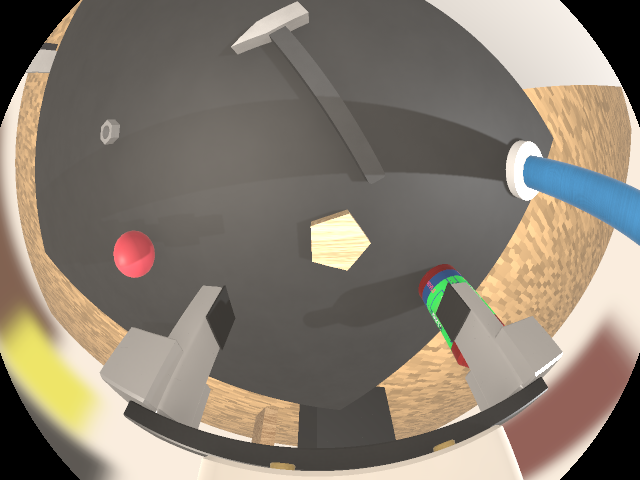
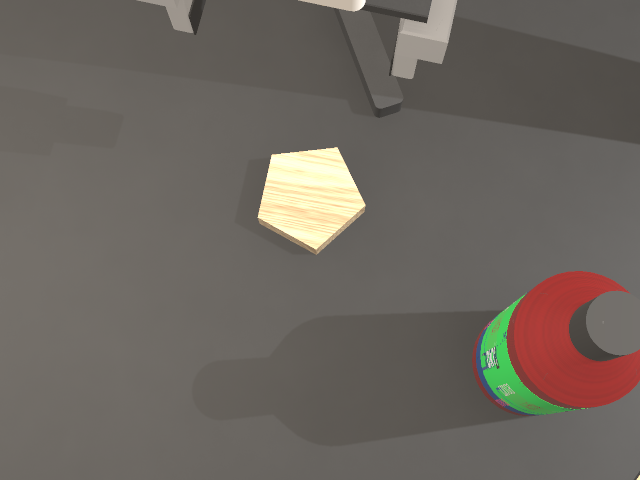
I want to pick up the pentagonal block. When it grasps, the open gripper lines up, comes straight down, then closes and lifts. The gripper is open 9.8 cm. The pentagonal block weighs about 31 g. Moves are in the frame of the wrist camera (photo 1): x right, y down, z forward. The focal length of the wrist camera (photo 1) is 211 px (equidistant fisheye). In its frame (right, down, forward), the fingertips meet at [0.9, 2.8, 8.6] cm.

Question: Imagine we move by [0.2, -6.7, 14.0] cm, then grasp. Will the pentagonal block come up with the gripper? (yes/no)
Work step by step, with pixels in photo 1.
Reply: Open fingertips: [285, 203] and [374, 204]
Their height above the table: 0.4 cm
Way in: clear.
The fingers overlap it by 1.2 cm from their tips.
They only catch its edge, so the first finger pushes it aside.
Answer: no
